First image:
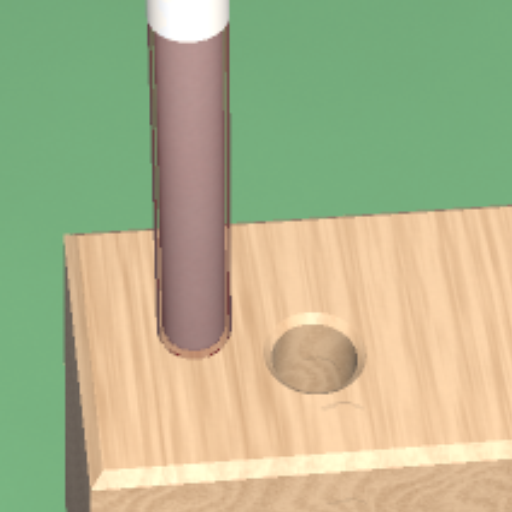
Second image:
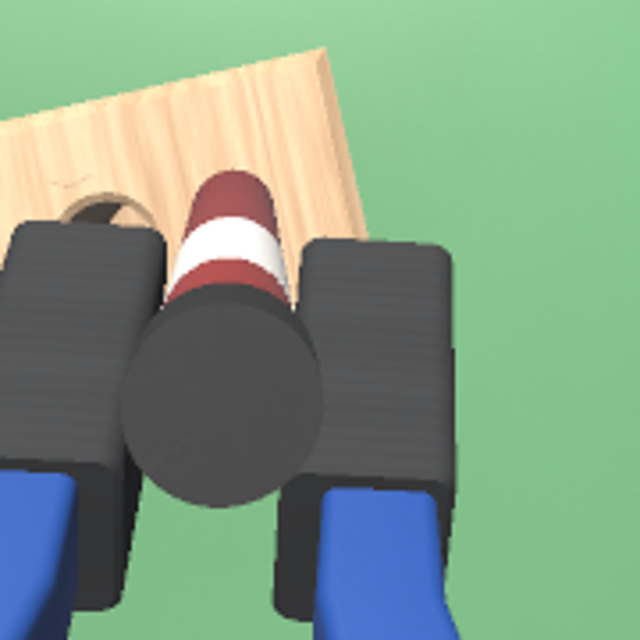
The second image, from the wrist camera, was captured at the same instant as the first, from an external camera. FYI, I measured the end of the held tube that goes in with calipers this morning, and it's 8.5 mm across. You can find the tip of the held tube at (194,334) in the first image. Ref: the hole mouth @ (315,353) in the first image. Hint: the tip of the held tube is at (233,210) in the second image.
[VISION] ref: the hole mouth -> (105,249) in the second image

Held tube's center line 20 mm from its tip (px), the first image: (191,211)
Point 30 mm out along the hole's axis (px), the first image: (330,187)
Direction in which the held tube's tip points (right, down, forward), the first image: [-0.01, 0.71, 0.70]
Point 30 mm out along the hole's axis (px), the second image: (64,261)
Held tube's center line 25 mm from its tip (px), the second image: (231,237)
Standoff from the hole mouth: 6.4 mm
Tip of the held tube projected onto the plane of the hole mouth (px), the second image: (236,209)
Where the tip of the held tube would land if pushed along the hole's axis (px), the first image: (192,368)
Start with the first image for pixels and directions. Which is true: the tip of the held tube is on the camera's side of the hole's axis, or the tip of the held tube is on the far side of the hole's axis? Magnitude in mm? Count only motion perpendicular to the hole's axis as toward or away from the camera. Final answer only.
3.4 mm to the camera's side
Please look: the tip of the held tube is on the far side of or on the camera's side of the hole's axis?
Camera's side
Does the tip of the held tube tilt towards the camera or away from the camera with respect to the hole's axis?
Towards
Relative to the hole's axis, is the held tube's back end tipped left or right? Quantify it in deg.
3° left
